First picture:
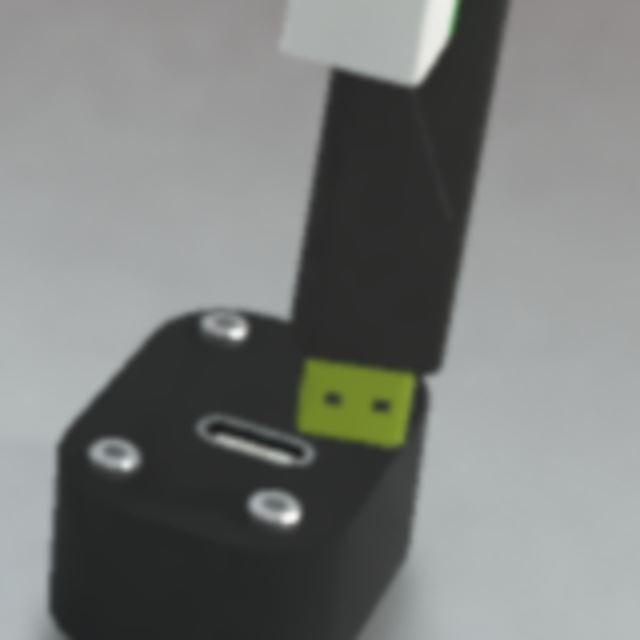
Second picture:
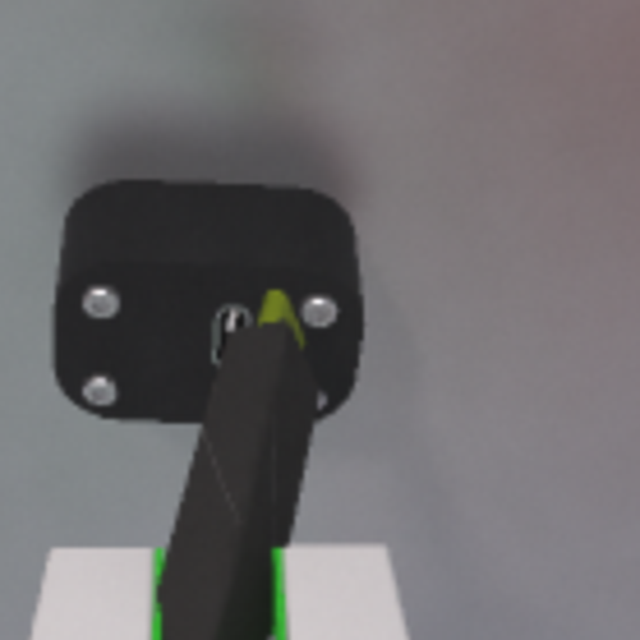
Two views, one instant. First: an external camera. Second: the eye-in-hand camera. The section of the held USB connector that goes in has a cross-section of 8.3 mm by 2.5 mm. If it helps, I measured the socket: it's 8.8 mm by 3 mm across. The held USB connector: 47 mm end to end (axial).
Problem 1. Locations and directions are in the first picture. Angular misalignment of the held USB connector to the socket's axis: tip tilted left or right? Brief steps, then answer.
Tip at (348, 435)
20 mm back along its center line: (390, 195)
If it were straight, that would be at (375, 210)
The difference has a component of 14.7 px right
At about 13.8 px/mm, that's 14.7 / 13.8 = 1.1 mm
Its tail end leans asin(1.1 / 20) = 3° that way, so its tip points left
Final answer: left
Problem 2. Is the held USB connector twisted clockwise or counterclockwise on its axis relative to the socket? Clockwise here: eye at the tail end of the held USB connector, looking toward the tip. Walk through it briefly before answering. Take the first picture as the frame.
Across its tip, its midline runs from (295, 427) to (401, 443)
Matched to the socket, that would run from (297, 419) to (400, 451)
So it's rolled about 24° counterclockwise
Final answer: counterclockwise
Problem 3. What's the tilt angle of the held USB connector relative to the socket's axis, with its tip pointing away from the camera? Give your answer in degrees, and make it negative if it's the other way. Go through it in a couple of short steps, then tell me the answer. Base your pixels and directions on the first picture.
If it were straight, the held USB connector would be seen about 58° from end-on
It's seen about 68° from end-on
Its tail end leans 68 - 58 = 10° away from the camera, so its tip points towards the camera
Final answer: -10
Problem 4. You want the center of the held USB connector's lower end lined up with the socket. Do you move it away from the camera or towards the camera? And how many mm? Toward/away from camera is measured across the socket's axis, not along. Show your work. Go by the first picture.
The first picture: tip at (348, 435), socket at (254, 440)
The second picture: tip at (285, 318), socket at (231, 338)
Let g be the gap along the axis, d the offset away from the first picture's camera, and s the offset to the right in the first picture
s ≈ 7.2 mm
In the first picture it looks 1.5 mm out along the axis: 0.84 g + 0.54 d - 0.01 s = 1.5
In the second picture it looks 5.8 mm across the axis (right is positive): -0.98 d - 0.21 s = 5.8
Solving: g = 6.7 mm, d = -7.5 mm
Final answer: away, 7.5 mm
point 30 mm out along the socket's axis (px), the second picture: (233, 539)
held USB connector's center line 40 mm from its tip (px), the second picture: (215, 610)
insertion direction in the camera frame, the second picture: [0.00, -0.72, 0.69]
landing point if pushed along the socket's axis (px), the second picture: (283, 279)
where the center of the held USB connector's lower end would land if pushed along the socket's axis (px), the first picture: (340, 505)
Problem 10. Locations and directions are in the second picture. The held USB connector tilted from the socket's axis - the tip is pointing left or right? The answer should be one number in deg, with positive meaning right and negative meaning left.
11
